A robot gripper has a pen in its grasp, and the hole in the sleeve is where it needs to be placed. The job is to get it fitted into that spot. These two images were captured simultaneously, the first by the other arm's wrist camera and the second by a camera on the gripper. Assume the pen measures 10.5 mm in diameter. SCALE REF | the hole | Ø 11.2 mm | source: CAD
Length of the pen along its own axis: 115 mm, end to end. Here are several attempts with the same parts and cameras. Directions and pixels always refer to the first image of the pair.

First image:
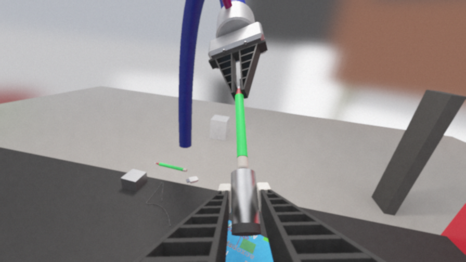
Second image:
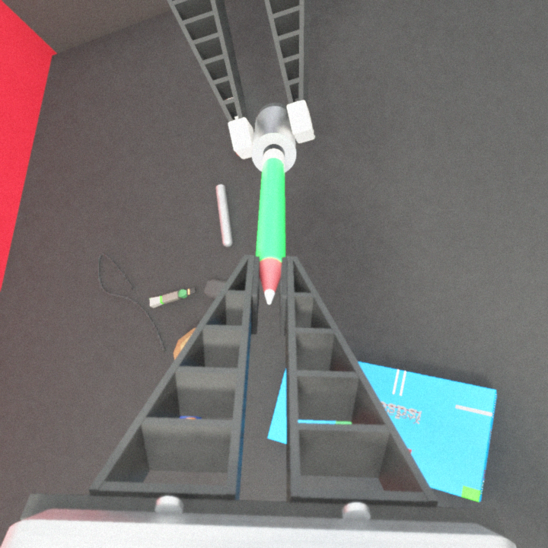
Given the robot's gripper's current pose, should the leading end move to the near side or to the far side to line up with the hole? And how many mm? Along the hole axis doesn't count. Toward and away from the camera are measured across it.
0.0 mm
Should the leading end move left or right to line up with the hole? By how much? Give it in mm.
0.0 mm
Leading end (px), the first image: (242, 168)
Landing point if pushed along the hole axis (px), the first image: (243, 173)

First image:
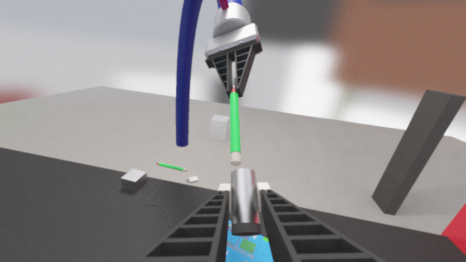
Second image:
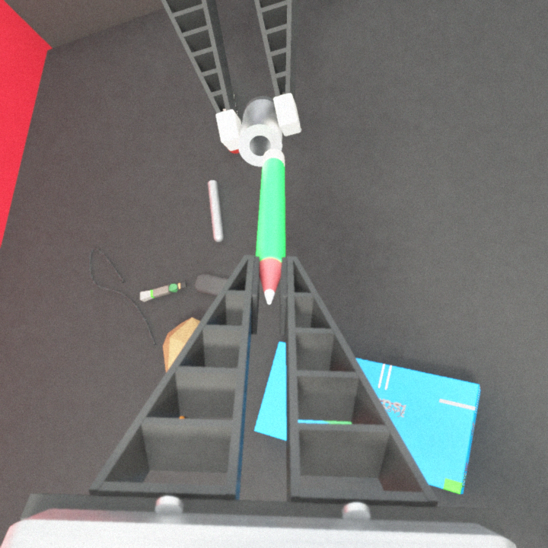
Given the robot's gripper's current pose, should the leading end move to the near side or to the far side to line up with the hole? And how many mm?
3.7 mm to the near side
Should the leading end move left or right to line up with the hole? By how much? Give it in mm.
6.4 mm right
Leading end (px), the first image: (235, 164)
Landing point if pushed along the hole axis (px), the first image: (236, 175)
